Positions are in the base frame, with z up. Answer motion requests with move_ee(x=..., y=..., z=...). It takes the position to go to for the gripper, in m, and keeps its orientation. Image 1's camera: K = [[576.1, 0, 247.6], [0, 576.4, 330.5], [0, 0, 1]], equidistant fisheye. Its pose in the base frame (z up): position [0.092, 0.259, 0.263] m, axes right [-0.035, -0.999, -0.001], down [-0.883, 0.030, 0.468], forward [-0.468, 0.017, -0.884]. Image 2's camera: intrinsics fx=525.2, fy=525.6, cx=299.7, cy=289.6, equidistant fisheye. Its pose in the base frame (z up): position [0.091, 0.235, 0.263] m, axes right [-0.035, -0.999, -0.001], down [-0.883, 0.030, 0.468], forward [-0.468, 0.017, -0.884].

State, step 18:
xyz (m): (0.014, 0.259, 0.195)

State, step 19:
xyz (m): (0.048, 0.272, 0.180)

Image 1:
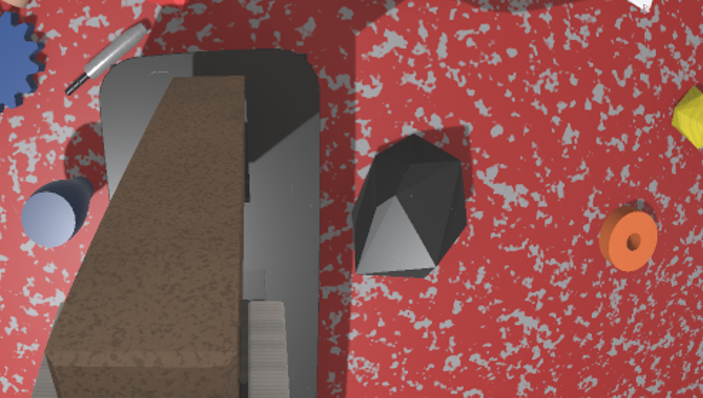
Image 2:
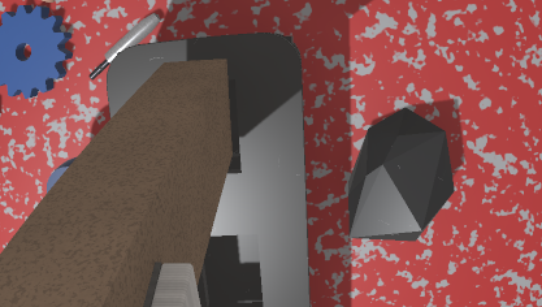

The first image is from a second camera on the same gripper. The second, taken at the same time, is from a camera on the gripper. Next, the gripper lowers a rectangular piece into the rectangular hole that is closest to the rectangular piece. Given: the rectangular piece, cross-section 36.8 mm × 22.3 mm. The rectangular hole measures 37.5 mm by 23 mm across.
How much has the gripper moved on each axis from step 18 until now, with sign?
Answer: (0.034, 0.013, -0.015)
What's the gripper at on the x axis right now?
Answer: 0.048
